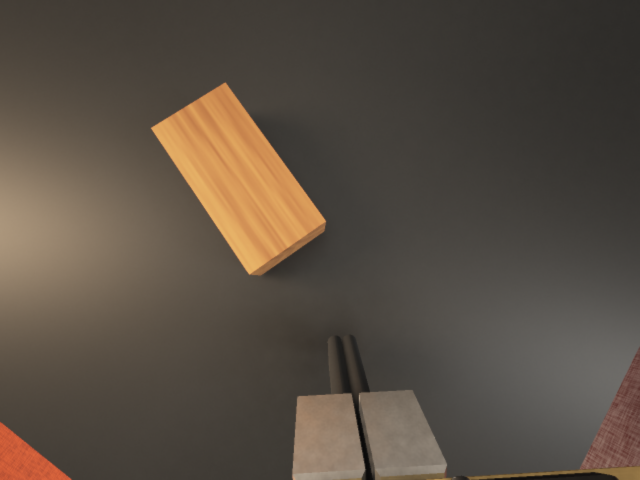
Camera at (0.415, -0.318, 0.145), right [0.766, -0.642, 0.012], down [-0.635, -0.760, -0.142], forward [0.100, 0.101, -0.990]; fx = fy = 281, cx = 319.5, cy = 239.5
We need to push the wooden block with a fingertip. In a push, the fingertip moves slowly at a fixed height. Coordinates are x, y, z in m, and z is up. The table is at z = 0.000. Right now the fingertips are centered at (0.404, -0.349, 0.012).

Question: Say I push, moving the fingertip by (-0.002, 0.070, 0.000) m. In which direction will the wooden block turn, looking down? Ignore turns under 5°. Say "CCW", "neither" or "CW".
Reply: CW
